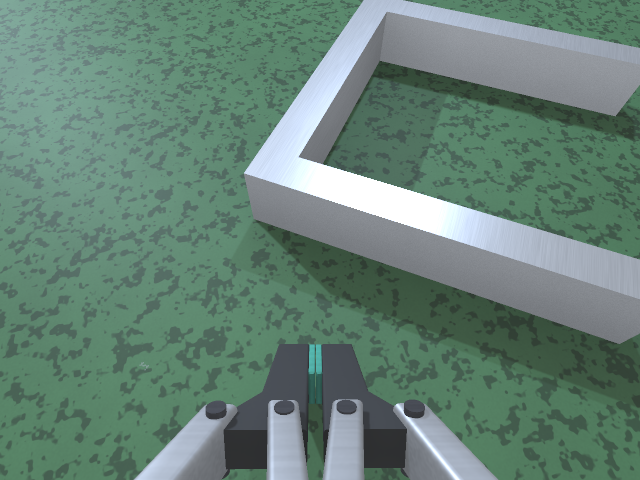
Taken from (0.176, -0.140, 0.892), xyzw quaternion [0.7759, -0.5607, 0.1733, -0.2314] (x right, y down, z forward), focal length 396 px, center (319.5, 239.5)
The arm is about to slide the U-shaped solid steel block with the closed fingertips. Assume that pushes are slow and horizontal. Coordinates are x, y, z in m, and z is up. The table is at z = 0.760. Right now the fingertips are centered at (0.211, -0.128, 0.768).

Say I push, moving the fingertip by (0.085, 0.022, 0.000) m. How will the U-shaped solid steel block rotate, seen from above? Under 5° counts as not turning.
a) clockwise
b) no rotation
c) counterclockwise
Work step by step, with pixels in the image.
The push goes from (315, 358) to (328, 157).
In the image, it goes mostly up.
The center of mass is at (425, 118). Projected to the push's height, it's at (423, 127).
The push's line passes left of the center of mass.
Pushing up, left of the center of mass, turns it clockwise.
Answer: a
